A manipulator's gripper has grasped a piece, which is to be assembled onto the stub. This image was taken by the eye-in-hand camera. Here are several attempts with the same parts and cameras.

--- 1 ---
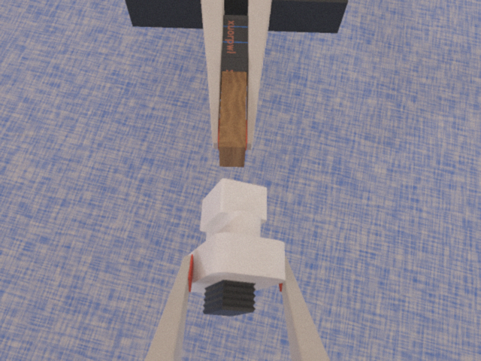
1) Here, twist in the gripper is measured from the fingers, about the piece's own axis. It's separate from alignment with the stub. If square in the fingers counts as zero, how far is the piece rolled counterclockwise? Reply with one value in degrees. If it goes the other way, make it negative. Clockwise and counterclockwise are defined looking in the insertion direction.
-21.3
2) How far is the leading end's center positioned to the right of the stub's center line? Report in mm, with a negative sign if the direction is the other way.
+1.1
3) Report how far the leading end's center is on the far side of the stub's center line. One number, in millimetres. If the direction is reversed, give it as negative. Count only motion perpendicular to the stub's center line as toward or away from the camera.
-2.9
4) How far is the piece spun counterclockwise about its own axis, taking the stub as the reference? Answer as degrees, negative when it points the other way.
-21.3
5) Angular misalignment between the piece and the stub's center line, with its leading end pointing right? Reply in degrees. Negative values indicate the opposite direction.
+1.3
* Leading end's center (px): (233, 194)

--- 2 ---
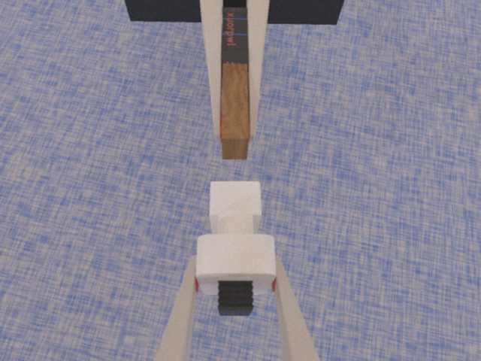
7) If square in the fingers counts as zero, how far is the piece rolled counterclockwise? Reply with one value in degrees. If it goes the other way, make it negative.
0.0
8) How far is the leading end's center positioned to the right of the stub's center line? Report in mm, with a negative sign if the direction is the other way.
0.0
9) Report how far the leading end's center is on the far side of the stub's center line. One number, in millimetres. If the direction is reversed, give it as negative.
0.0
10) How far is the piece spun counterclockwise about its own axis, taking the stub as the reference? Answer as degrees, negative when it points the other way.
0.0
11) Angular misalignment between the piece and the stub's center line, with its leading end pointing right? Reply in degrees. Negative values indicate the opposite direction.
0.0
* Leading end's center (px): (234, 194)

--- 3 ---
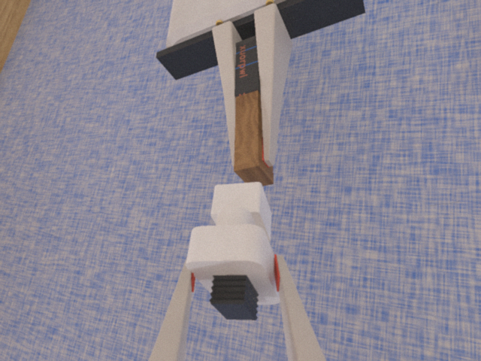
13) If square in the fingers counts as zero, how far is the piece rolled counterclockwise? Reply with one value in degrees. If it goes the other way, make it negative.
+15.4
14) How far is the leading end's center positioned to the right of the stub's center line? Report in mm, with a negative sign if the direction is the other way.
-4.8
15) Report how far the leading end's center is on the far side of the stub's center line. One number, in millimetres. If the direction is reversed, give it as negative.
-1.4
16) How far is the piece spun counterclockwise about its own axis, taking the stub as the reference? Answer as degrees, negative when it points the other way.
-11.2
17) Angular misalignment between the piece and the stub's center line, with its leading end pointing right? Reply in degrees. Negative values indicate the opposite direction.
+3.6
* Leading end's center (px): (244, 200)
